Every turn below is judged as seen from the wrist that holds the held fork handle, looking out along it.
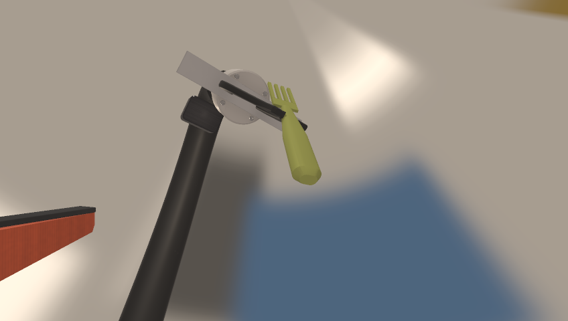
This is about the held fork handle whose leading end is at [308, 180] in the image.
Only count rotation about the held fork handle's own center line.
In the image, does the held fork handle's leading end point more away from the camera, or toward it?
Toward
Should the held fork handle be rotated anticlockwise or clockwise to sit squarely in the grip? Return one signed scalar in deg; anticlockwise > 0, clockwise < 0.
16
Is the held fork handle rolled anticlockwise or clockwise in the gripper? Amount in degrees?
16° clockwise
